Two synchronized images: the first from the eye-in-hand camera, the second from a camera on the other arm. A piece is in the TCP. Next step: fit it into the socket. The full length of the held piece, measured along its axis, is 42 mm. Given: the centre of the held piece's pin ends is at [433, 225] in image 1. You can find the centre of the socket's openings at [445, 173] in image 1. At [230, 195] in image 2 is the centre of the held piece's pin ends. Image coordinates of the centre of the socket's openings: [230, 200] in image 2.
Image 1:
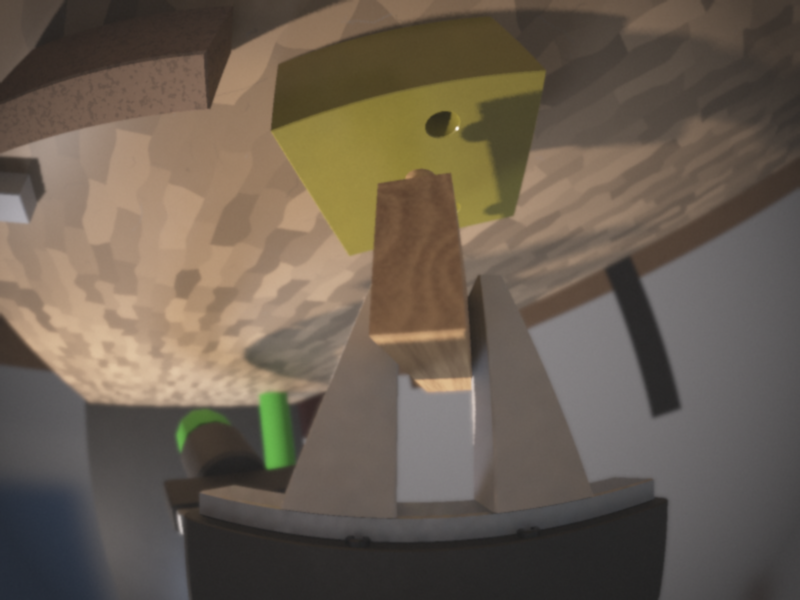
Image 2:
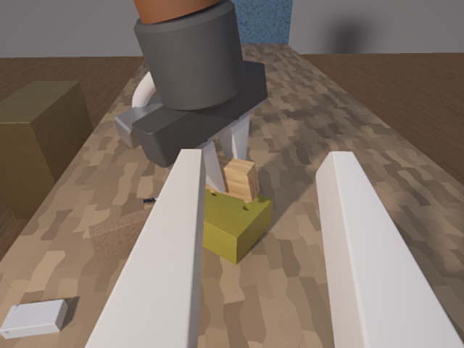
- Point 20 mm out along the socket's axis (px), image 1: [466, 228]
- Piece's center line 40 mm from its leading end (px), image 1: [438, 364]
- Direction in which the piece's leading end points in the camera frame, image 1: [0.01, -0.91, 0.41]
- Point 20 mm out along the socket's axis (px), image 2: [231, 184]
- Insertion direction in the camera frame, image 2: [-0.01, 0.83, 0.56]
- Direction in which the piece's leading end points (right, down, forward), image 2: [0.18, 0.75, 0.64]
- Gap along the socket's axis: 13.7 mm
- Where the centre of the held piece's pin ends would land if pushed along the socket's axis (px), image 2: [230, 206]
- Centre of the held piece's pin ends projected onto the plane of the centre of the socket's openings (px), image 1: [422, 189]
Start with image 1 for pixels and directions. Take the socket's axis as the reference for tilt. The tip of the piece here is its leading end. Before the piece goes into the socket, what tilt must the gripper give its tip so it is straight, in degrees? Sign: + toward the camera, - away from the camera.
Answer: +7°
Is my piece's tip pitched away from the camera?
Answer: Yes.
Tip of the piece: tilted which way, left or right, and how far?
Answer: 11° to the right
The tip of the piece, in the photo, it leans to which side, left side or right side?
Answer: right
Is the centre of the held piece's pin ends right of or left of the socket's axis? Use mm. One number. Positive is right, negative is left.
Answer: -8.5
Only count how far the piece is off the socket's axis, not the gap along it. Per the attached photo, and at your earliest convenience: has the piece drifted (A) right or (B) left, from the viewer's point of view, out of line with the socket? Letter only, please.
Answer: B
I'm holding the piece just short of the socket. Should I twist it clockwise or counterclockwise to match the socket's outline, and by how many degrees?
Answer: Clockwise, 4 degrees.
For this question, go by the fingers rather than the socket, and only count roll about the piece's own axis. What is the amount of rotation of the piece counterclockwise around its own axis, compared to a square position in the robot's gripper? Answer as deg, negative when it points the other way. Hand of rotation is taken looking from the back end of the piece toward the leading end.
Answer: 14
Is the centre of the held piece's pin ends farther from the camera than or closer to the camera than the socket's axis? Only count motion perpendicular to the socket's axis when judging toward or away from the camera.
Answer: Farther
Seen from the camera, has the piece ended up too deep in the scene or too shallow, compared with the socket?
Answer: Too deep
